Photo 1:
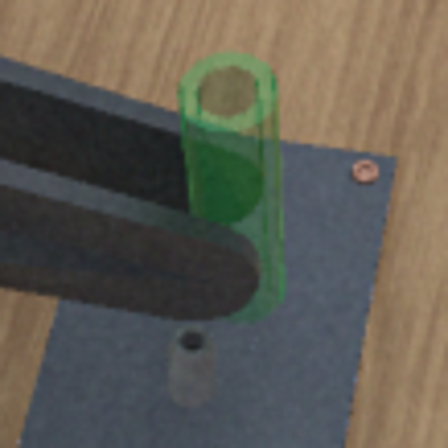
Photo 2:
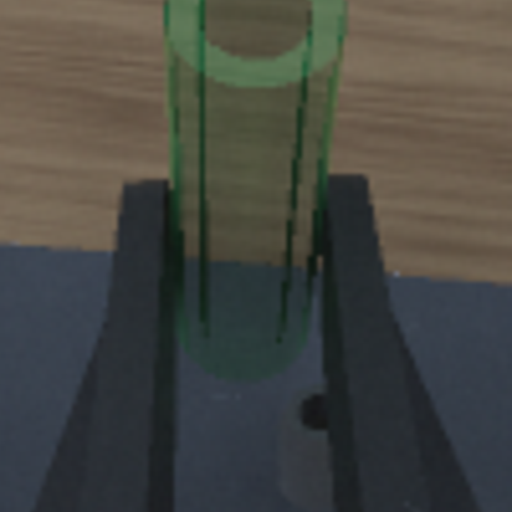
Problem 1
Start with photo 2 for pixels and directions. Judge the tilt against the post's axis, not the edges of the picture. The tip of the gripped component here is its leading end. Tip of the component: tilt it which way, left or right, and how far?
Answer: 2.1° to the right

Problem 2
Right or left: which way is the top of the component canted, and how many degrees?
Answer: Right, 2.1 degrees

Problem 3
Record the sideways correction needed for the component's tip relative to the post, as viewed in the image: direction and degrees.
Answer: Right, 2.1°

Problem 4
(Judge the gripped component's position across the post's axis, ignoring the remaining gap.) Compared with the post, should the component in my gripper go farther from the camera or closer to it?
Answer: It should go closer to the camera.

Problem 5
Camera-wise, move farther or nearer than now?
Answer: Nearer

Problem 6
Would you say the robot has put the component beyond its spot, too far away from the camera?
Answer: Yes

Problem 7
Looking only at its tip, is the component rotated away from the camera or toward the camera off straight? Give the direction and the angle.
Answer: Away from the camera, 3.8°

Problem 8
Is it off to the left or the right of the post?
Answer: left
